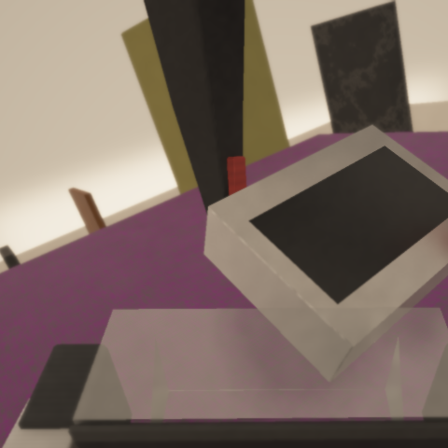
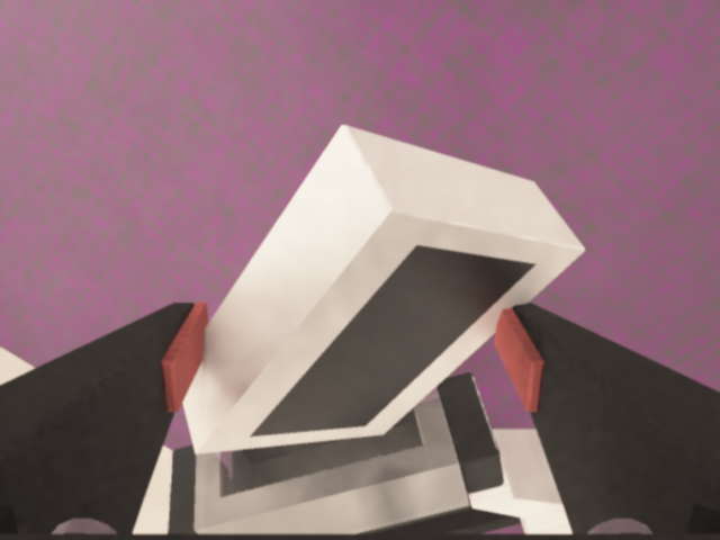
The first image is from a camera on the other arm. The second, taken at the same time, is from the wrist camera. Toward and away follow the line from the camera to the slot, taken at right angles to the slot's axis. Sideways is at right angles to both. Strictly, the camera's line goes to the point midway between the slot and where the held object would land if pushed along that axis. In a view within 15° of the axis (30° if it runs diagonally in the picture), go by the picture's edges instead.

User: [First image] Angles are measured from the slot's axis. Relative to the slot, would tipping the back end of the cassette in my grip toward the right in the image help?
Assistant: No

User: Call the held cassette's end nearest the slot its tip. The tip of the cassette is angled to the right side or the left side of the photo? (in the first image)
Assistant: It is angled to the left side.

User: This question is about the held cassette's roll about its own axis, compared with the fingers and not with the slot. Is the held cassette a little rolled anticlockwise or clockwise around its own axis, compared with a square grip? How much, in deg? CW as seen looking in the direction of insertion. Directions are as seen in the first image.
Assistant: anticlockwise, 25°

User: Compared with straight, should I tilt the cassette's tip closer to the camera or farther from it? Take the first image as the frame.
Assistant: Closer to the camera.

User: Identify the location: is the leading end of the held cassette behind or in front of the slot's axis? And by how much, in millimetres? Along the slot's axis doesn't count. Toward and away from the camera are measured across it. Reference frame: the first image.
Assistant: in front, 2.3 mm

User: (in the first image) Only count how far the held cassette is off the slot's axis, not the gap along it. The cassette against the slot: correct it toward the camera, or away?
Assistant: away

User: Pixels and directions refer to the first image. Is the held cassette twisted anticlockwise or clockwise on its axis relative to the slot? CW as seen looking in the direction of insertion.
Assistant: anticlockwise

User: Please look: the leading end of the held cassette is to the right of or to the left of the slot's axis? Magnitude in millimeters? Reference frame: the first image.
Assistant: left, 2.1 mm

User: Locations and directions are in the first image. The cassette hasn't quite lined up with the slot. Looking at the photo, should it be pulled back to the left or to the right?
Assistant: It should be pulled back to the right.
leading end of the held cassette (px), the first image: [267, 294]
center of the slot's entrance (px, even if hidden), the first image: [277, 361]
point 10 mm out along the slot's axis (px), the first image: [277, 324]
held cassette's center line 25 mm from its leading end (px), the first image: [339, 245]
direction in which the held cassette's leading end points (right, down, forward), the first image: [-0.71, 0.47, -0.53]
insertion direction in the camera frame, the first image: [0.01, 0.65, -0.76]
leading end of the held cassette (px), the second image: [286, 406]
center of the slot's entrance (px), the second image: [316, 434]
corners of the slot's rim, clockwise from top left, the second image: [222, 425], [405, 376], [422, 443], [222, 495]
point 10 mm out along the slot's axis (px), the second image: [304, 411]
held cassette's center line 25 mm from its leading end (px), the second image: [349, 335]
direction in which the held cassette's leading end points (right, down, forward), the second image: [-0.53, 0.65, 0.55]
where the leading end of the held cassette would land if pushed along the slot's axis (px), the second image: [309, 445]
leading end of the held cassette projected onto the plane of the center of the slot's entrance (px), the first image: [266, 354]
